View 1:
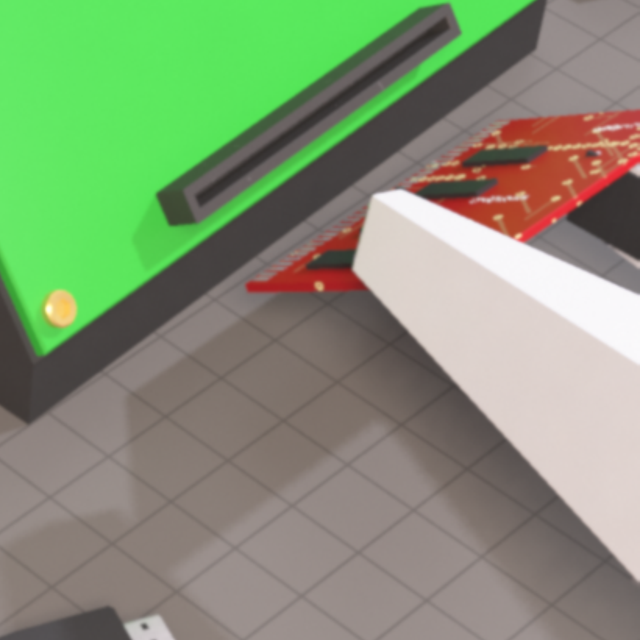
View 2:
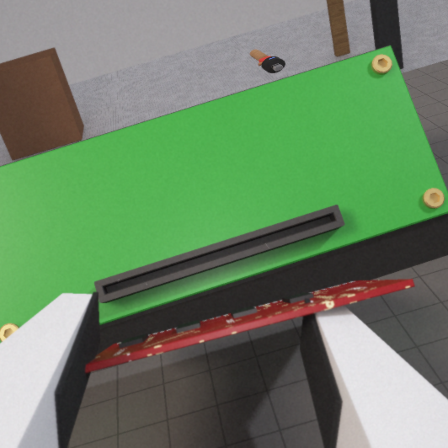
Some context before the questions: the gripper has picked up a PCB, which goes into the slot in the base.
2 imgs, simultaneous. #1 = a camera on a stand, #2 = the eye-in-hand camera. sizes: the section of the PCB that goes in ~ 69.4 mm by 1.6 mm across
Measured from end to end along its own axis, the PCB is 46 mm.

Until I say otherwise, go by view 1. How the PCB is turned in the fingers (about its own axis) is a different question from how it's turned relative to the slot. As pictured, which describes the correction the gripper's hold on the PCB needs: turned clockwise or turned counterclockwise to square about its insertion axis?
It needs to be turned clockwise.

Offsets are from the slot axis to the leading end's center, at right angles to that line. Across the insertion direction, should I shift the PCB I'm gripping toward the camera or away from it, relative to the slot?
I should shift it toward the camera.

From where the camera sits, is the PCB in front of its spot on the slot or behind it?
behind

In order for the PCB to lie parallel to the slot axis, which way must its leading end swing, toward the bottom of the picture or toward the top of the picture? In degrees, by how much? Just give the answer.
down, 2°

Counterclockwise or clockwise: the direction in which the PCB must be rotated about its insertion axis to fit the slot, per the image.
counterclockwise

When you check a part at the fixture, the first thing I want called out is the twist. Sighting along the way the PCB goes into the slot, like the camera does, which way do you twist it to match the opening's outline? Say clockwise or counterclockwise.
counterclockwise

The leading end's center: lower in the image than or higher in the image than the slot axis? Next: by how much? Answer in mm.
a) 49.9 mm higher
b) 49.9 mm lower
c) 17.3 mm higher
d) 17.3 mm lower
d

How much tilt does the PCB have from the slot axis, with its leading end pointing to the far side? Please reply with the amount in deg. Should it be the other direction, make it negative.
-1
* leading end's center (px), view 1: (375, 203)
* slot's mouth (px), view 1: (328, 108)
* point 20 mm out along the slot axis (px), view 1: (413, 96)
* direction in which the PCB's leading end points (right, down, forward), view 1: [-0.60, -0.01, 0.80]
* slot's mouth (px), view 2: (220, 253)
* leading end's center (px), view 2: (235, 314)
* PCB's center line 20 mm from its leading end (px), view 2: (240, 319)
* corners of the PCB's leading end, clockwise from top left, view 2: (118, 342), (349, 281), (351, 287), (119, 348)
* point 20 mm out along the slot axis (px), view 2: (221, 245)
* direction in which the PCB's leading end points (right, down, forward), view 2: [0.00, 0.11, 0.99]
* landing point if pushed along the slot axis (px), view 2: (234, 314)
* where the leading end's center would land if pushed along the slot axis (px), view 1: (361, 205)

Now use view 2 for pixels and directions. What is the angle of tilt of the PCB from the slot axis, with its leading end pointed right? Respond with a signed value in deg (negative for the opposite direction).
-1
